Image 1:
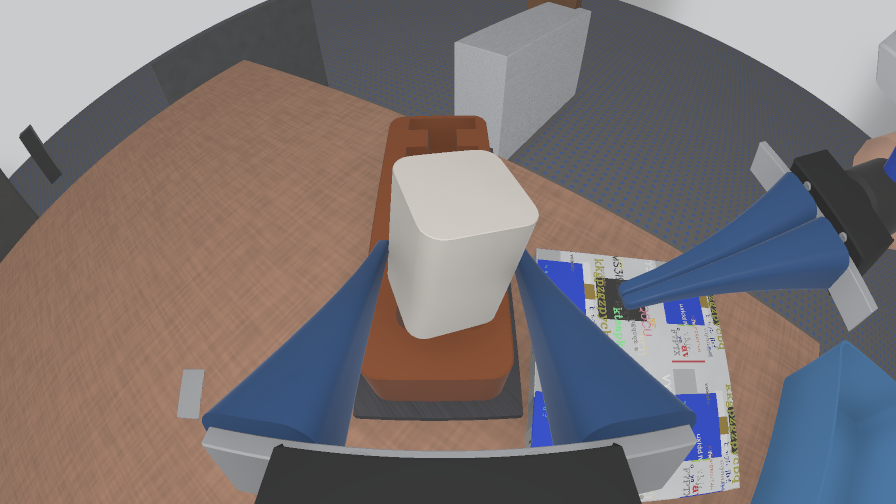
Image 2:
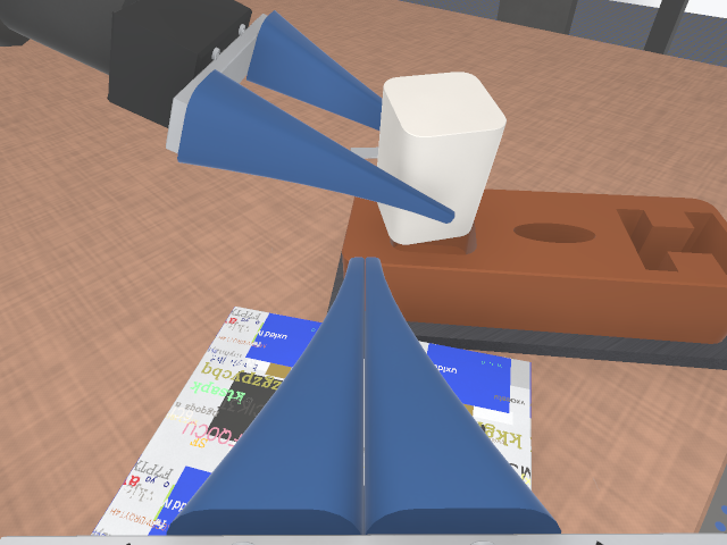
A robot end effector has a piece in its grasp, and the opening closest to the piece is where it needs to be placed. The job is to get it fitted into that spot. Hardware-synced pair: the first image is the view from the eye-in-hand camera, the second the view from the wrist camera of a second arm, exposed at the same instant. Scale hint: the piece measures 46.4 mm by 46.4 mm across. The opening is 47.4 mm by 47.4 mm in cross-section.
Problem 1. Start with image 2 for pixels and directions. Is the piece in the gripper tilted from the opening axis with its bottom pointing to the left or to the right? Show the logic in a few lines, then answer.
Bottom at (421, 210)
50 mm back along its center line: (436, 134)
If it were straight, that would be at (428, 125)
The difference has a component of 9.1 px to the right
At about 2.11 px/mm, that's 9.1 / 2.11 = 4.3 mm
Its rear end leans asin(4.3 / 50) = 5° that way, so its bottom points to the left
Answer: left

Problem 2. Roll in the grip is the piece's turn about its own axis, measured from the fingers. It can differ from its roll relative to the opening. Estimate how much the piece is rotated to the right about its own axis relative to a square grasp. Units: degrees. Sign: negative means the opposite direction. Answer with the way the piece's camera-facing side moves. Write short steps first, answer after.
Across its bottom, its midline runs from (381, 215) to (460, 204)
Square in the fingers, that would run from (380, 205) to (463, 215)
So it's rolled about 21° to the right
Answer: 21

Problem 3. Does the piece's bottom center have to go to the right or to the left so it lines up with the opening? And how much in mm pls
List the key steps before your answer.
Bottom at (421, 210), opening at (433, 226)
Gap along the axis ≈ 10.7 mm
Pushed straight in, it lands at (420, 225)
Its miss has a component of 12.7 px to the left
Scale that way ≈ 1.76 px/mm
Offset = 12.7 / 1.76 = 7.2 mm
Answer: 7.2 mm right

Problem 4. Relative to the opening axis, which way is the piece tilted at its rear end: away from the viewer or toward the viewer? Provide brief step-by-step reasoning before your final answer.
Bottom at (421, 210)
50 mm back along its center line: (436, 134)
If it were straight, that would be at (428, 125)
The difference has a component of 7.3 px toward the viewer
At about 0.95 px/mm, that's 7.3 / 0.95 = 7.7 mm
Its rear end leans asin(7.7 / 50) = 9° that way, so its bottom points away from the viewer
Answer: toward

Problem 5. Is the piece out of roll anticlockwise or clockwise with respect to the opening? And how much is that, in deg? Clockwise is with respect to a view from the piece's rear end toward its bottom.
20° anticlockwise

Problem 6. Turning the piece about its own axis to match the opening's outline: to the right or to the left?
left
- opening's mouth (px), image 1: (441, 290)
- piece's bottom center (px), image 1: (441, 291)
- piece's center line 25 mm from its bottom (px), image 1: (448, 260)
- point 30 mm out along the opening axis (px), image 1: (440, 257)
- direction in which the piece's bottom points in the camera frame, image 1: [-0.14, 0.65, 0.75]
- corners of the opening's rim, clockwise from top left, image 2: (394, 201), (472, 204), (478, 255), (388, 250)
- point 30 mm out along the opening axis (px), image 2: (437, 181)
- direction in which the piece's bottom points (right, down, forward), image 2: [-0.04, 0.61, 0.79]
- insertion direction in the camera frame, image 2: [0.02, 0.73, 0.68]
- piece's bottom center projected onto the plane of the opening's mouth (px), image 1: (441, 302)
